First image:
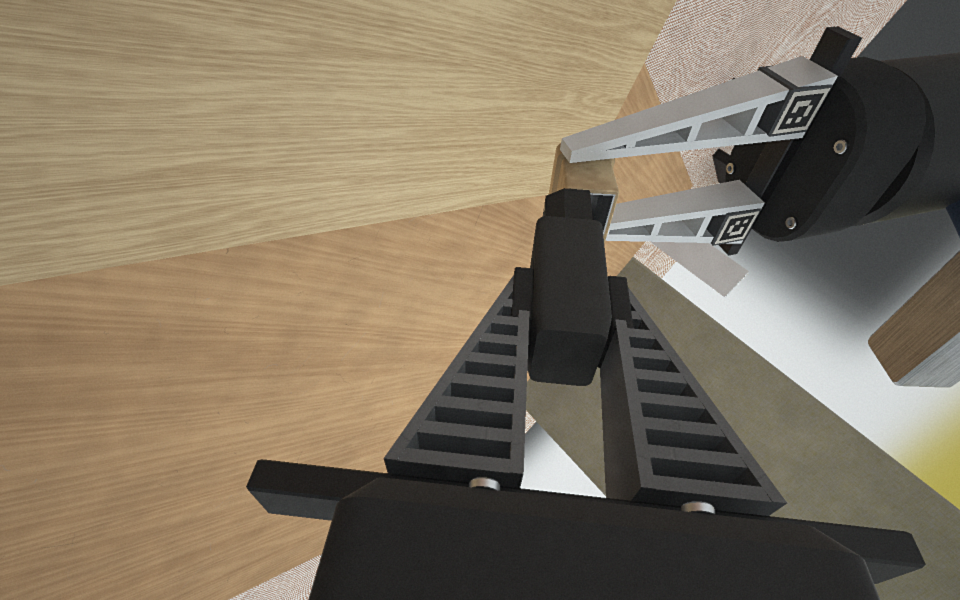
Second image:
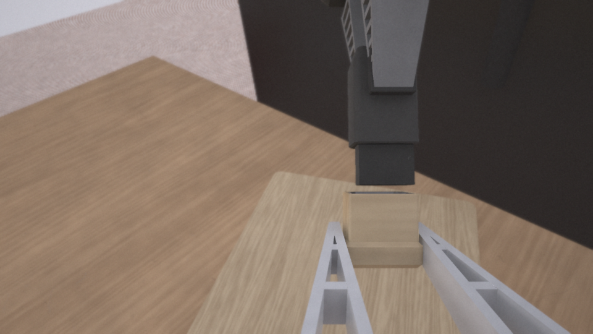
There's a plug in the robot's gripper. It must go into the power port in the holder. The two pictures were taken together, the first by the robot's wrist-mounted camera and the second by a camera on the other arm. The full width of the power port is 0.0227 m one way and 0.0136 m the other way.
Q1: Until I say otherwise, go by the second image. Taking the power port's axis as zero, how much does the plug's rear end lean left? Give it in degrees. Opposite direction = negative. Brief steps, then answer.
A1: Tip at (382, 185)
30 mm back along its center line: (381, 115)
If it were straight, that would be at (382, 114)
The difference has a component of 1.2 px left
At about 2.42 px/mm, that's 1.2 / 2.42 = 0.5 mm
Its rear end leans asin(0.5 / 30) = 1° that way, so its tip points right
Answer: +1
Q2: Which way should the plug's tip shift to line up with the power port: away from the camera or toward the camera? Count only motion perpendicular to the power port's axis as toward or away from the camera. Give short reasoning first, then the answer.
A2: The second image: tip at (382, 185), power port at (378, 192)
The first image: tip at (563, 216), power port at (585, 222)
Let g be the gap along the axis, d the offset away from the second image's camera, and s the offset to the right in the second image
s ≈ 1.7 mm
In the second image it looks 3.1 mm out along the axis: 1.0 g + 0.06 d = 3.1
In the first image it looks -6.8 mm across the axis (right is positive): -0.84 d + 0.54 s = -6.8
Solving: g = 2.5 mm, d = 9.2 mm
Answer: Toward
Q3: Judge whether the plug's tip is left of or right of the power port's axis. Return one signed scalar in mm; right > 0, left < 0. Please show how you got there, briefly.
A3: Tip at (382, 185), power port at (378, 192)
Gap along the axis ≈ 2.6 mm
Pushed straight in, it lands at (382, 191)
Its miss has a component of 4.4 px right
Scale that way ≈ 2.52 px/mm
Offset = 4.4 / 2.52 = 1.7 mm
Answer: +1.7
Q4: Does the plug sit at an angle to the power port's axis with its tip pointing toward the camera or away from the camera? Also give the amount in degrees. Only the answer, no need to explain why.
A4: Toward, 4°
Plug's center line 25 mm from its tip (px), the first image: (564, 269)
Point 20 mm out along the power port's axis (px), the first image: (592, 263)
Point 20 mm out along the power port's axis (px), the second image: (378, 142)
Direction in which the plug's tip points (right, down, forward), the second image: [0.00, 1.00, -0.08]
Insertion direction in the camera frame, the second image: [0.00, 1.00, -0.02]
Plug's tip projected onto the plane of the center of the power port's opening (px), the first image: (562, 211)
